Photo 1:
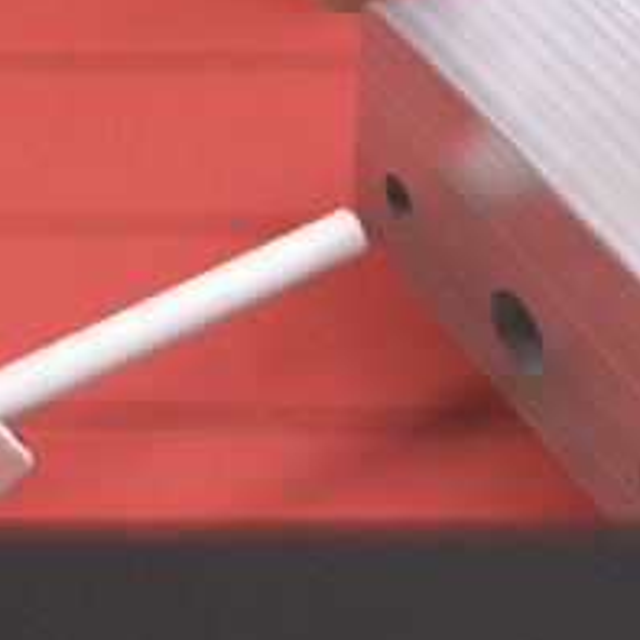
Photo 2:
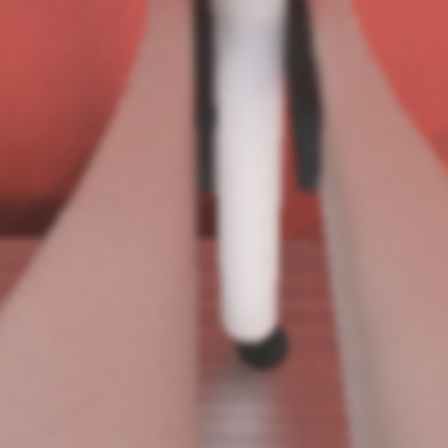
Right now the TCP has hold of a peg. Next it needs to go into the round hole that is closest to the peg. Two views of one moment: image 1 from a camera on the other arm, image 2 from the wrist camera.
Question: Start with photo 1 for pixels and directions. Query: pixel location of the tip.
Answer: (352, 231)
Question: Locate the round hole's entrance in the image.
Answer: (398, 197)
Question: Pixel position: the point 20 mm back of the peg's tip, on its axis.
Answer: (202, 301)
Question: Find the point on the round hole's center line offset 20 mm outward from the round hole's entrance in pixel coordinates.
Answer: (248, 262)
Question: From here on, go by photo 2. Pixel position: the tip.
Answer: (248, 314)
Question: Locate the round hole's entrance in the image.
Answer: (262, 345)
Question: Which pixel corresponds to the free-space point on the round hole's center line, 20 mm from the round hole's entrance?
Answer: (271, 259)
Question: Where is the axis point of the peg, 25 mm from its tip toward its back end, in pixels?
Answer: (248, 197)
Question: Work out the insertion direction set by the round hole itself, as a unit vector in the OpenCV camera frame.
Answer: [0.00, 0.65, 0.76]
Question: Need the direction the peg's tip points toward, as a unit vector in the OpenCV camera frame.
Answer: [0.03, 0.65, 0.76]
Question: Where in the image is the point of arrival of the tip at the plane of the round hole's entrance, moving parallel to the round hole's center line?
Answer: (246, 344)
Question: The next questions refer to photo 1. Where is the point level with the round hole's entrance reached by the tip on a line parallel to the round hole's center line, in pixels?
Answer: (406, 207)
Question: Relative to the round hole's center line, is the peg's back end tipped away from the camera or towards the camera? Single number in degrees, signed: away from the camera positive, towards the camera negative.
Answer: -1
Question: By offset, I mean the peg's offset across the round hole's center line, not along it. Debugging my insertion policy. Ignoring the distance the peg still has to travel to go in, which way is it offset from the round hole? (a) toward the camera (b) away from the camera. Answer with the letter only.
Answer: a
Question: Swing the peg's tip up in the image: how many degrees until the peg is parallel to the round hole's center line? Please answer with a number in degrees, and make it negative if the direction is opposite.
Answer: -1
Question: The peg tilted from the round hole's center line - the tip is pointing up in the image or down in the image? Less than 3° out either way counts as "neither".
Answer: neither
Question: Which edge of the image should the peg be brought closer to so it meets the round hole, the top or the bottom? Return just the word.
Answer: top
